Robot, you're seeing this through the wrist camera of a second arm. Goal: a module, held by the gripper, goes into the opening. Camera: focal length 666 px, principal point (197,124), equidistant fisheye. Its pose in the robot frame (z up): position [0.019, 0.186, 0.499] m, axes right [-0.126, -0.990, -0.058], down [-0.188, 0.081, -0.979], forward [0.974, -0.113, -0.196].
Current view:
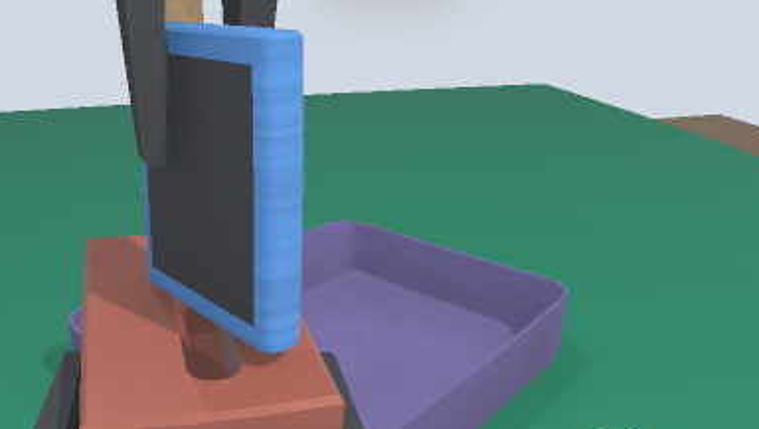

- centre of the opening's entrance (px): (201,314)
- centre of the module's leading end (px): (217,309)
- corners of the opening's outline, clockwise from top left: (166,266), (210,263), (246,376), (188,382)
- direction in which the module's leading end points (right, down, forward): [0.03, 0.98, 0.22]
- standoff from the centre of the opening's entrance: 2.2 mm
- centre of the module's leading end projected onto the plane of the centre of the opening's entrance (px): (217,318)
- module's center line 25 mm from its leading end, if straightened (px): (215,195)

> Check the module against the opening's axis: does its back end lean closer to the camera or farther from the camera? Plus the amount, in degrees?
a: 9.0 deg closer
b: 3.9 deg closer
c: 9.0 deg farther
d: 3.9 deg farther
d

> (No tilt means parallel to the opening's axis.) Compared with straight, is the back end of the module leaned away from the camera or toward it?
Away from the camera

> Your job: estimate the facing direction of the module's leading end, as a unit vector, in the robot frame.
[0.03, 0.02, -1.00]

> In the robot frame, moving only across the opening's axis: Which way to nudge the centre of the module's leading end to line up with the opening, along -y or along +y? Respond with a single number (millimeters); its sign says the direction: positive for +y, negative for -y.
3.1

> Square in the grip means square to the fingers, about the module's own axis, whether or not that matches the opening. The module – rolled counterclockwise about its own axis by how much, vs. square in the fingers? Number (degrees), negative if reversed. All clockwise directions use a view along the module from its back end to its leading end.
21.9

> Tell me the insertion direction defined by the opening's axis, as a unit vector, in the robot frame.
[0.09, 0.02, -1.00]

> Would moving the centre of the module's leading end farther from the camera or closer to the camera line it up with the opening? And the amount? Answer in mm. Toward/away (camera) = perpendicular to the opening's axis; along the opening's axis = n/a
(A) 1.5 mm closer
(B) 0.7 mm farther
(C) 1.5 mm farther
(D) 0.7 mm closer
C

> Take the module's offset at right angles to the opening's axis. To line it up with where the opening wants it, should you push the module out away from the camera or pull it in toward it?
Push out

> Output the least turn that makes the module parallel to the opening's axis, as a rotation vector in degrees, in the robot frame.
[0, -4, 0]

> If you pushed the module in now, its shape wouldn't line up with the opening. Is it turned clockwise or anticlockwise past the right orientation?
It's turned anticlockwise past it.

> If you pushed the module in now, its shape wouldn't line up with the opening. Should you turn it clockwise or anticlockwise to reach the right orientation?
Turn it clockwise.

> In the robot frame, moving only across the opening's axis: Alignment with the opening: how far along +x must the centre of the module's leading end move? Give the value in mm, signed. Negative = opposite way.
1.9
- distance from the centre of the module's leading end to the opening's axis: 3.7 mm
